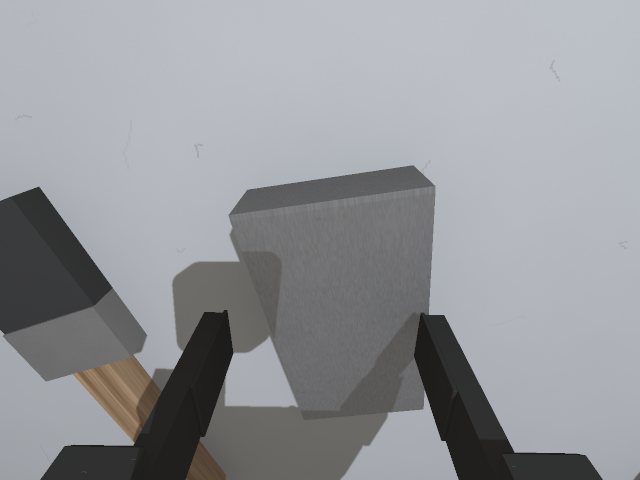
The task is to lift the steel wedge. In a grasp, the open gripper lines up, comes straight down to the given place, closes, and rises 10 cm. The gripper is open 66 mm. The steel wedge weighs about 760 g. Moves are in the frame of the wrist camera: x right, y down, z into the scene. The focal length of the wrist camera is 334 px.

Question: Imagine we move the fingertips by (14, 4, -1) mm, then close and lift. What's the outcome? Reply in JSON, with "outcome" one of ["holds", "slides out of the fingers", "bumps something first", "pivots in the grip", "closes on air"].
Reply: {"outcome": "closes on air"}

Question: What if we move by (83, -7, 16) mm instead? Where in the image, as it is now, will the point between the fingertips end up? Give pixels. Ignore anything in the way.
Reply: (527, 303)

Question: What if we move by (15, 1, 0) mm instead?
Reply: (364, 334)
